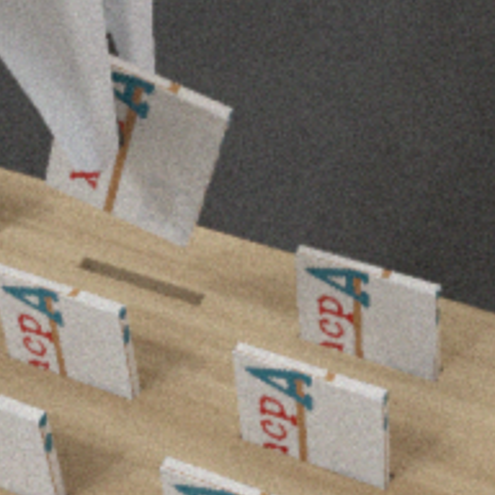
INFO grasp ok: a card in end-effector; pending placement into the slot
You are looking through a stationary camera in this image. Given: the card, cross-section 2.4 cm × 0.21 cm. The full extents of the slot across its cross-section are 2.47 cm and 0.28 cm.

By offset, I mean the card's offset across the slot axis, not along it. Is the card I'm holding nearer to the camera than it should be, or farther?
It's nearer than it should be.

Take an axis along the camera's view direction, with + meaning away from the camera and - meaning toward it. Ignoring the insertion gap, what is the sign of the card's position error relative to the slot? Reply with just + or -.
-

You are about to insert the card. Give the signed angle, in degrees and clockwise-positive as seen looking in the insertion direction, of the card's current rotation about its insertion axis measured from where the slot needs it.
-6°

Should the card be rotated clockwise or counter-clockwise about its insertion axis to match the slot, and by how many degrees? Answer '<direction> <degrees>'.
clockwise 6

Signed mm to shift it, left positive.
-1.9 mm

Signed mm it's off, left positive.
1.9 mm

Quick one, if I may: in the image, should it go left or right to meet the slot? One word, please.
right

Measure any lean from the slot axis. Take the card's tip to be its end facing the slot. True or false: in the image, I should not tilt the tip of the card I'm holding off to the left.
True

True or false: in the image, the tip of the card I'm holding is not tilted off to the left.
False

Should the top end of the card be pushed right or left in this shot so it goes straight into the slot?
Left.

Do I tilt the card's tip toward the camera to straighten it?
Yes.

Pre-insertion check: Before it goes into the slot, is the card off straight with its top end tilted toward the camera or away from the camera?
Its top end is tilted 14° toward the camera.
